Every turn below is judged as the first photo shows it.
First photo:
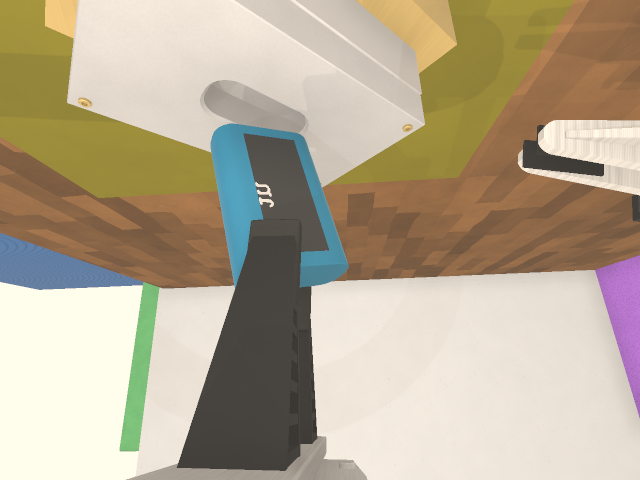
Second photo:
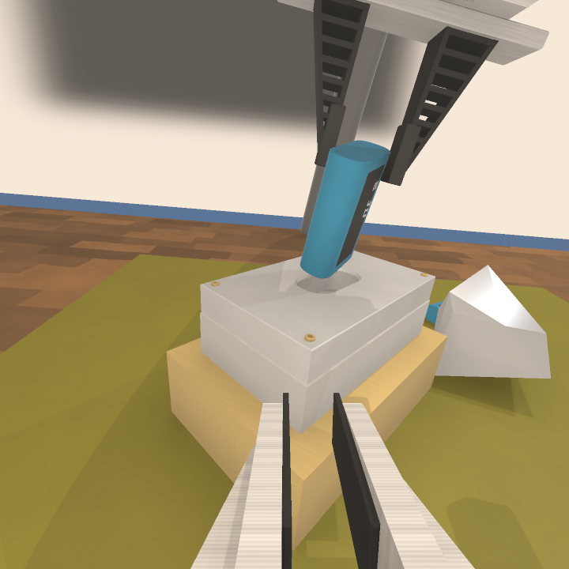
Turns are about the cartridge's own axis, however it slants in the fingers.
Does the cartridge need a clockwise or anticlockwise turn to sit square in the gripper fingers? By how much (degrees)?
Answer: 29° anticlockwise
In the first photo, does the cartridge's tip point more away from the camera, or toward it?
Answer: Away
